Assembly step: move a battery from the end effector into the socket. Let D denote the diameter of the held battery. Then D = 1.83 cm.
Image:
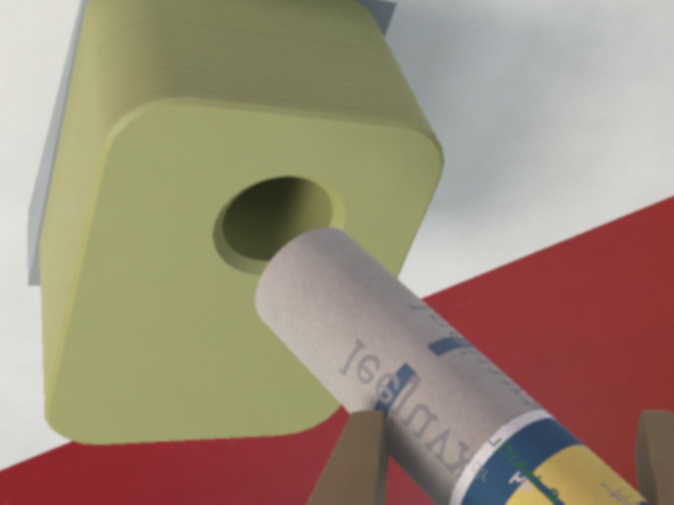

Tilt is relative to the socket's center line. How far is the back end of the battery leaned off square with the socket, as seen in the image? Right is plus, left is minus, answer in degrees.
21.7°
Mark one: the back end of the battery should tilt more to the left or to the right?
left
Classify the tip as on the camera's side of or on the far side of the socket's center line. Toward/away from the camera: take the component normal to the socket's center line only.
camera's side
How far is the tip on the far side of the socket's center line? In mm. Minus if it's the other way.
-16.4
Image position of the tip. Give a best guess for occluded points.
[305, 276]
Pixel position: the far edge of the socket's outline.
[292, 264]
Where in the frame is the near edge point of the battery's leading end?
[294, 236]
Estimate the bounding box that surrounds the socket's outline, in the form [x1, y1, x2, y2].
[224, 183, 335, 267]
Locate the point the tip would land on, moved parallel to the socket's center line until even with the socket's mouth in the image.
[269, 159]
